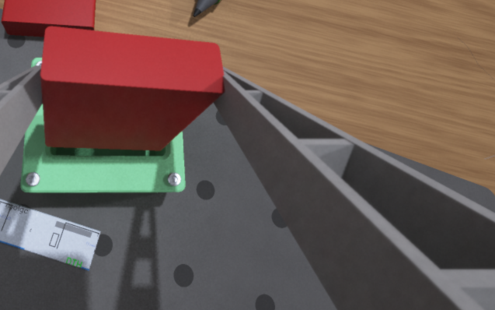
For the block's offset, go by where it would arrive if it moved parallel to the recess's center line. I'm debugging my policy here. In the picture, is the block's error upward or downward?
Upward

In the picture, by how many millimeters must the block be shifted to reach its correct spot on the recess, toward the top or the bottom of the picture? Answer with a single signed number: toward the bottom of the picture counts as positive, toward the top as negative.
+1 mm

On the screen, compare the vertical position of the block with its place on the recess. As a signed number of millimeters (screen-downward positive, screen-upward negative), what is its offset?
-1 mm

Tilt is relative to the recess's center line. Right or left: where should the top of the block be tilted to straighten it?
left

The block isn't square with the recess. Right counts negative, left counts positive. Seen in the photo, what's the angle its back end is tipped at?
-6°

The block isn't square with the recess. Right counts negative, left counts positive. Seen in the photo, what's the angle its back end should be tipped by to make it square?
6°

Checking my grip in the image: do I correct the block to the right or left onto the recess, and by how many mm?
Right, 2 mm

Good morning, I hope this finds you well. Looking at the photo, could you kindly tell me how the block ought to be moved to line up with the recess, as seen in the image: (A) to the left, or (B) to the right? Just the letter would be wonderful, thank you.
B

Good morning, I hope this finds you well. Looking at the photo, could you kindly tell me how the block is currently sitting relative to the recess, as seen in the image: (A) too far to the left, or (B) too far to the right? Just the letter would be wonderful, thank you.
A

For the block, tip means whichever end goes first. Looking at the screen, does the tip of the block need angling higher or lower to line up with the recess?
Higher
